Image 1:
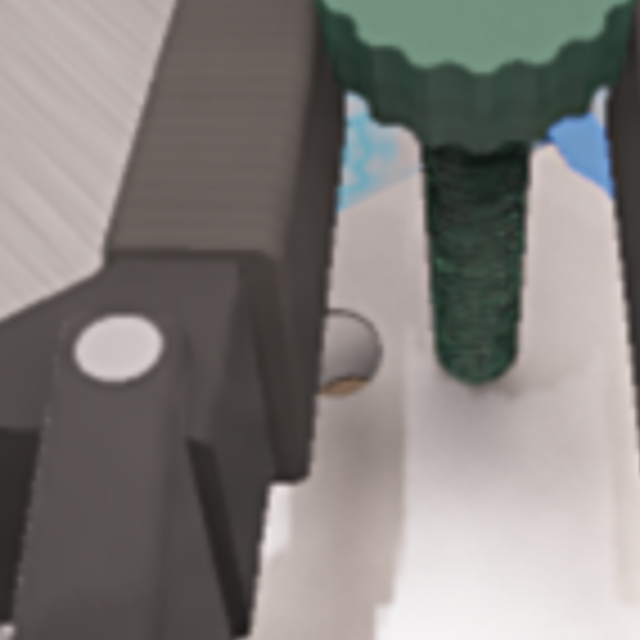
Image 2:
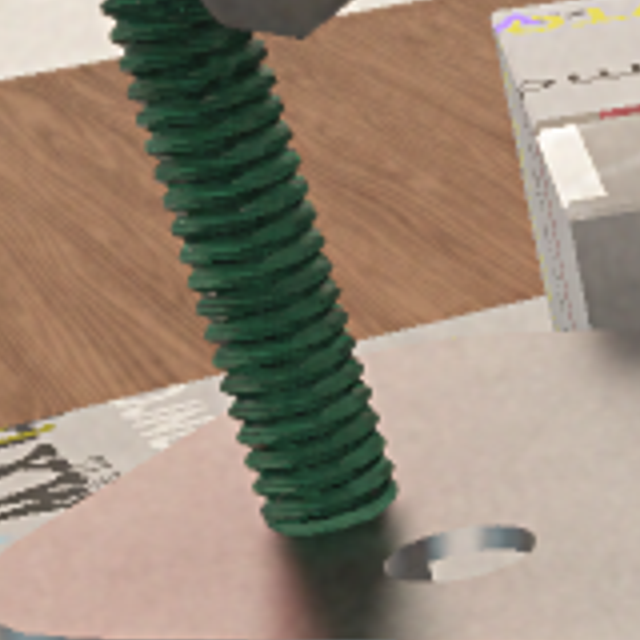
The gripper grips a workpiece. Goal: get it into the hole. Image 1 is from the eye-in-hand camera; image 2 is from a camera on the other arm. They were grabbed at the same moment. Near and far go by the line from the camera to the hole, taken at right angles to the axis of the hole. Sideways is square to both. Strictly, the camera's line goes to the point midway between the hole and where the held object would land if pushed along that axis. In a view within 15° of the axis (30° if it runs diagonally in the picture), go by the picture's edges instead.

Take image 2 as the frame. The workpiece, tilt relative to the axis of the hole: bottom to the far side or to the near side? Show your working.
Bottom at (333, 509)
30 mm back along its center line: (212, 120)
If it were straight, that would be at (242, 111)
The difference has a component of 3.2 px to the near side
At about 2.97 px/mm, that's 3.2 / 2.97 = 1.1 mm
Its top leans asin(1.1 / 30) = 2° that way, so its bottom points to the far side
So: far side
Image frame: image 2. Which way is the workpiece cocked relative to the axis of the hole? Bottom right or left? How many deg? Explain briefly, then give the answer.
Bottom at (333, 509)
30 mm back along its center line: (212, 120)
If it were straight, that would be at (242, 111)
The difference has a component of 30.1 px left
At about 15.24 px/mm, that's 30.1 / 15.24 = 2.0 mm
Its top leans asin(2.0 / 30) = 4° that way, so its bottom points right
So: right, 4 degrees
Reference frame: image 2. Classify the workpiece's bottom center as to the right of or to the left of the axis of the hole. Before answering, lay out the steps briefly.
Bottom at (333, 509), hole at (460, 553)
Gap along the axis ≈ 0.5 mm
Pushed straight in, it lands at (335, 515)
Its miss has a component of 114.3 px left
Scale that way ≈ 14.61 px/mm
Offset = 114.3 / 14.61 = 7.8 mm
So: left
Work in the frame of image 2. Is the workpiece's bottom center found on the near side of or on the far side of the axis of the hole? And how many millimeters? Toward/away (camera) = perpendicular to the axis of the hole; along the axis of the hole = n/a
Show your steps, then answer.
Image 2: bottom at (333, 509), hole at (460, 553)
Image 1: bottom at (476, 346), hole at (335, 353)
Let g be the gap along the axis, d the offset away from image 2's camera, and s the offset to the right in image 2
s ≈ -7.8 mm
In image 2 it looks 5.0 mm out along the axis: 0.94 g + 0.34 d + 0.01 s = 5.0
In image 1 it looks -3.1 mm out along the axis: 0.35 g - 0.64 d - 0.68 s = -3.1
Solving: g = 0.5 mm, d = 13.4 mm
So: far side, 13.4 mm
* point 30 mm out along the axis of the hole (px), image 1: (308, 243)
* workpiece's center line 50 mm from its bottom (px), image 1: (476, 90)
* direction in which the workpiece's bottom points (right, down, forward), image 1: [0.00, 0.62, 0.79]
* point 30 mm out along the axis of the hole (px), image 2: (371, 140)
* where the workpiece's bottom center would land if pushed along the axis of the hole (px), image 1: (476, 347)
